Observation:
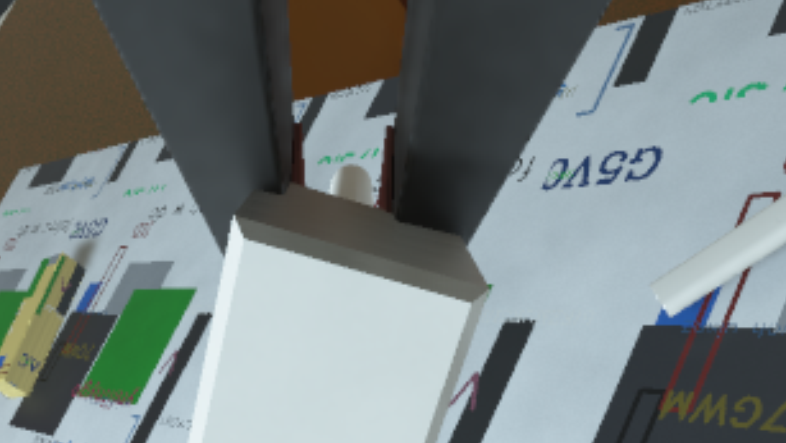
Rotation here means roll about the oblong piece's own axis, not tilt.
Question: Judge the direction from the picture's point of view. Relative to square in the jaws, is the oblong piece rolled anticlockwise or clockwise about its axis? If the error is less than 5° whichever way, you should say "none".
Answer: clockwise
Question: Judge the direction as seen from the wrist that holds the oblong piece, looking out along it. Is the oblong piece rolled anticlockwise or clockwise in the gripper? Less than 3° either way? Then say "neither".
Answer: clockwise
